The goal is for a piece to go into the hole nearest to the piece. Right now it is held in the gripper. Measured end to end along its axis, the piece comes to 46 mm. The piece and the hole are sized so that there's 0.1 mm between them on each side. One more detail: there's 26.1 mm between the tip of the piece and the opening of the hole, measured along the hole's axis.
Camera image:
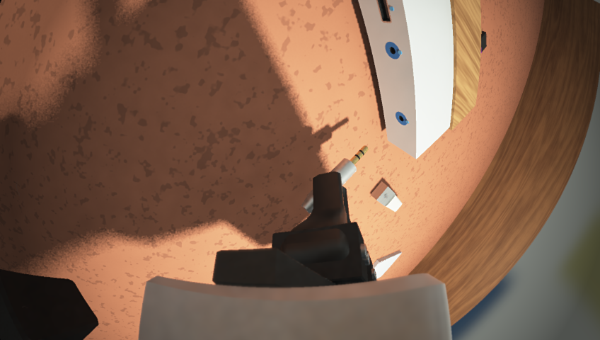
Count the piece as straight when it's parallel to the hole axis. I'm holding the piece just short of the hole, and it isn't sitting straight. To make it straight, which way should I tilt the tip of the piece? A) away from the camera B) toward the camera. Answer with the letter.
B

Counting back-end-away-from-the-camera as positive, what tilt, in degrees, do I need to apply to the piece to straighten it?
5 degrees

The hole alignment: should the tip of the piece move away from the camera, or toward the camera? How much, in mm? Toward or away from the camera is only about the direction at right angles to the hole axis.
Toward, 4.8 mm

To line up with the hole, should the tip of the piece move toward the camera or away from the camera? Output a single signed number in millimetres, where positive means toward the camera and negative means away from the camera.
4.8

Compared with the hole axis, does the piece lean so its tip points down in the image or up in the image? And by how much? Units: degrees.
Up, 8°

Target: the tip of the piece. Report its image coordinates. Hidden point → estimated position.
x=366, y=147

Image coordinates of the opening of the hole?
x=401, y=118

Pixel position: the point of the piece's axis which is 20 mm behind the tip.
x=342, y=172

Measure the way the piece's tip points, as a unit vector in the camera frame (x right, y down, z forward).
[0.70, -0.68, 0.22]

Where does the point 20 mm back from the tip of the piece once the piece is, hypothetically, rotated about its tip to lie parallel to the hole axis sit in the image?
x=337, y=169

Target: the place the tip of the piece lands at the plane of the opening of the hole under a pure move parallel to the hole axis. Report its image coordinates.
x=398, y=122
